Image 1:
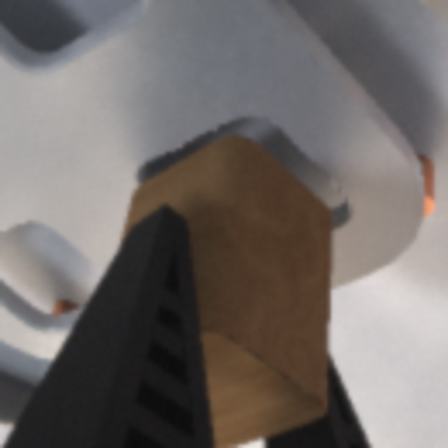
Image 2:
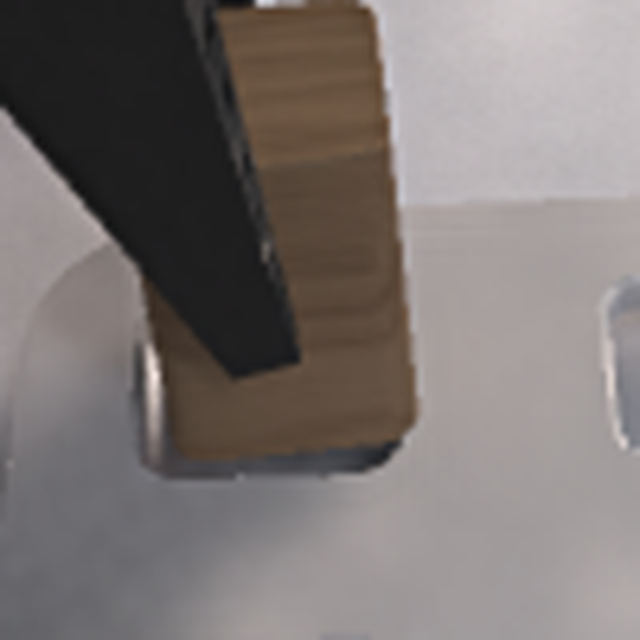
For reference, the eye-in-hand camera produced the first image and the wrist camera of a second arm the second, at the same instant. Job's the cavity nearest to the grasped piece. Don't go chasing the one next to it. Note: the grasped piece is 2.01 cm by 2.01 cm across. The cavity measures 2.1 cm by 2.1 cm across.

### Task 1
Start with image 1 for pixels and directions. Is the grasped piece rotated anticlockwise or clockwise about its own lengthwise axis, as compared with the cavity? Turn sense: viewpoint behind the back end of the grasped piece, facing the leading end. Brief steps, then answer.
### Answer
Across its leading end, its midline runs from (178, 161) to (282, 249)
Matched to the cavity, that would run from (181, 159) to (279, 251)
So it's rolled about 3° anticlockwise
So: anticlockwise
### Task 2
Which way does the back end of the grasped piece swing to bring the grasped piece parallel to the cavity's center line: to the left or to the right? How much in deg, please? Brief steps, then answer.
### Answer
Leading end at (232, 207)
20 mm back along its center line: (214, 333)
If it were straight, that would be at (205, 333)
The difference has a component of 8.6 px to the right
At about 8.92 px/mm, that's 8.6 / 8.92 = 1.0 mm
Its back end leans asin(1.0 / 20) = 3° that way, so its leading end points to the left
So: left, 3°
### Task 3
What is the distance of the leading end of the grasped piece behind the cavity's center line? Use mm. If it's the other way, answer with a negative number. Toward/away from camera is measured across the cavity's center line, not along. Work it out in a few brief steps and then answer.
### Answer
Image 1: leading end at (232, 207), cavity at (244, 196)
Image 2: leading end at (291, 369), cavity at (267, 379)
Let g be the gap along the axis, d the offset away from image 1's camera, and s the offset to the right in image 1
s ≈ -1.2 mm
In image 1 it looks 1.7 mm out along the axis: 0.73 g + 0.68 d = 1.7
In image 2 it looks 2.1 mm across the axis (right is positive): 0.77 d - 0.64 s = 2.1
Solving: g = 0.7 mm, d = 1.7 mm
So: 1.7
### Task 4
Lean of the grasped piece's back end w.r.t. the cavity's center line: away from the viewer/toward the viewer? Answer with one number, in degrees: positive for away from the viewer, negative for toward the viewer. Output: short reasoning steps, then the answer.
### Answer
If it were straight, the grasped piece would be seen about 48° from end-on
It's seen about 47° from end-on
Its back end leans 48 - 47 = 1° toward the viewer, so its leading end points away from the viewer
So: -1
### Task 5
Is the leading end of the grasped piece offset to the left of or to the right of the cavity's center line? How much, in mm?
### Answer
left, 1.2 mm
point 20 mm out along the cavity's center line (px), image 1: (219, 322)
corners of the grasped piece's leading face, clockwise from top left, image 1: (122, 194), (239, 125), (343, 218), (226, 277)
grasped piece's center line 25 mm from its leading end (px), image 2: (255, 128)
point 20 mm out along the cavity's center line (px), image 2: (250, 194)
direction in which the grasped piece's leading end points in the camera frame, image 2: [0.09, 0.70, 0.71]
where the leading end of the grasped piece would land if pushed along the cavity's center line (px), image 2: (292, 376)
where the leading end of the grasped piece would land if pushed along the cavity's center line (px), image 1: (233, 203)
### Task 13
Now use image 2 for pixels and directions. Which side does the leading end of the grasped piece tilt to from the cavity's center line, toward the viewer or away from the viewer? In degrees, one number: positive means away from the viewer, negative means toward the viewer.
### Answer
-1
